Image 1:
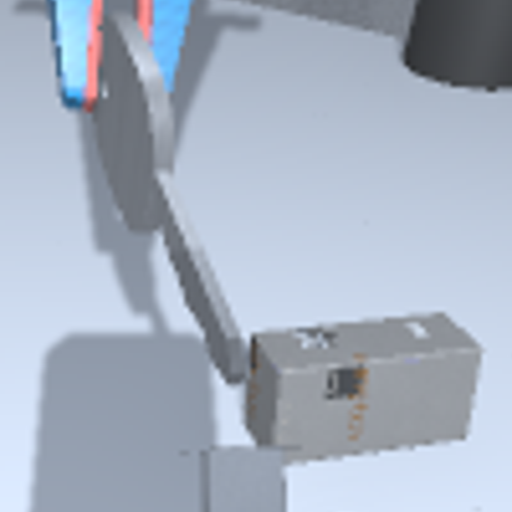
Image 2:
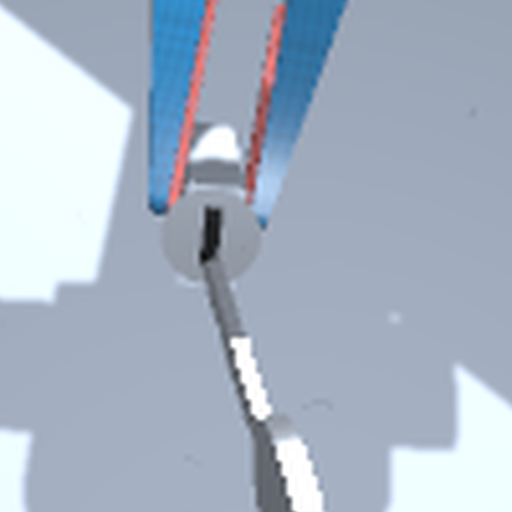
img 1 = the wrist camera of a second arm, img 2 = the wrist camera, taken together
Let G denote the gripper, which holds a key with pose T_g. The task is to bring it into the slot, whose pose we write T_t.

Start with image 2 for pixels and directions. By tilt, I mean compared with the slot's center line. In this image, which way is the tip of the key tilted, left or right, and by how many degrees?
Left, 11.1 degrees
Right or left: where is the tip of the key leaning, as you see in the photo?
left
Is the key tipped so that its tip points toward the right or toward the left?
Its tip points toward the left.
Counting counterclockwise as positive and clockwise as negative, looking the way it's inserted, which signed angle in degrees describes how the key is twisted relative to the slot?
11.2°
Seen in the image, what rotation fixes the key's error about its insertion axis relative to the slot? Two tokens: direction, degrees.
clockwise 11.2
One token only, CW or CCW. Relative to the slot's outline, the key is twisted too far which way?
CCW
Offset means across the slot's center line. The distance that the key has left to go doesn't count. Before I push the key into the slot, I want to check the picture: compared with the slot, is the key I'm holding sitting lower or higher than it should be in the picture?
lower
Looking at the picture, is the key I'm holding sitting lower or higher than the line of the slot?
lower
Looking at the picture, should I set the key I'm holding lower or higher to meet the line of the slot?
higher
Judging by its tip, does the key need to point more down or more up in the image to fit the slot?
down
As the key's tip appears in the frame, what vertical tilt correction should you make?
Tip tilted down
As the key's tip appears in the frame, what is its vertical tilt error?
Tip tilted up
